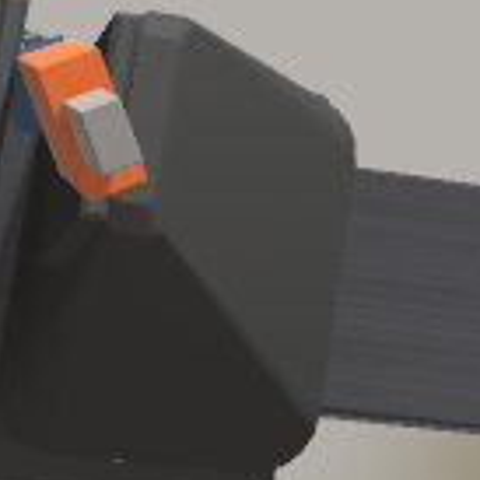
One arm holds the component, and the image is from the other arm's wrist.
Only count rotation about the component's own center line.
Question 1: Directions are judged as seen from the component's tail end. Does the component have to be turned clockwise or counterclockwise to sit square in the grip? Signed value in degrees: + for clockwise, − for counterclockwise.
-30
